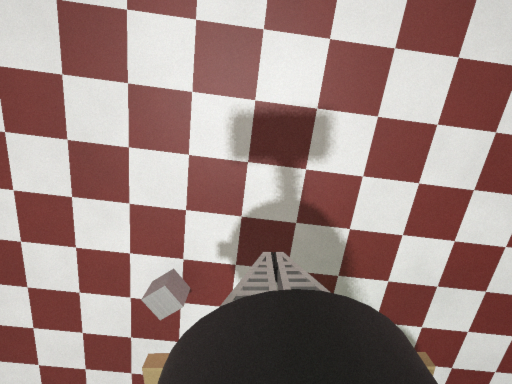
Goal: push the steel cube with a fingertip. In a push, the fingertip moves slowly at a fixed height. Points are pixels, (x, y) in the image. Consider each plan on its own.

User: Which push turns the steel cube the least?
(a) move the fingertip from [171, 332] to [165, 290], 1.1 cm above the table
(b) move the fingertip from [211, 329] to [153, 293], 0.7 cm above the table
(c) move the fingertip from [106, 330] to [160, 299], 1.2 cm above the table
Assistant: (c)

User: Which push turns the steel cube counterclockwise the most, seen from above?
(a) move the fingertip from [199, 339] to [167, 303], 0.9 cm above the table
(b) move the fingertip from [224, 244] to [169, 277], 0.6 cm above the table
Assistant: (b)
